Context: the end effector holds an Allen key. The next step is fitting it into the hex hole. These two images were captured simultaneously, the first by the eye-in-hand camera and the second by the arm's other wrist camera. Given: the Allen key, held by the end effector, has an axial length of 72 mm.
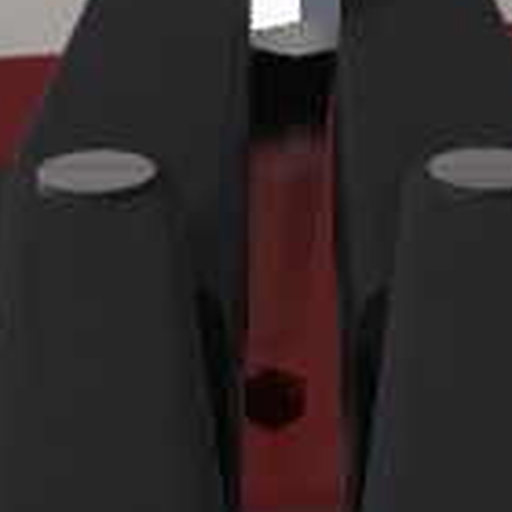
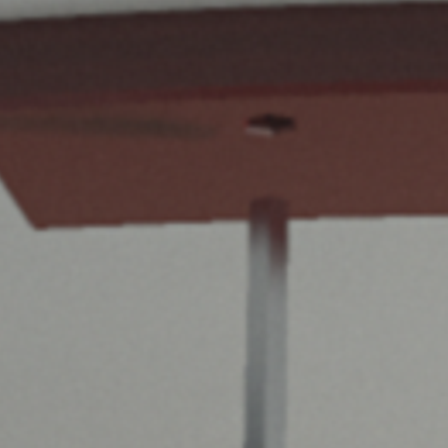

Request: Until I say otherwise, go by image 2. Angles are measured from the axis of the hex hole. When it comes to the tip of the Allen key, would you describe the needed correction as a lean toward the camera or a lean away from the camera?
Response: Toward

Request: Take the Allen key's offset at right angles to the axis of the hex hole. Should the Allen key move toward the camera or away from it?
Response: toward

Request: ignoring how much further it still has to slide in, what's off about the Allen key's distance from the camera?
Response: it's too far
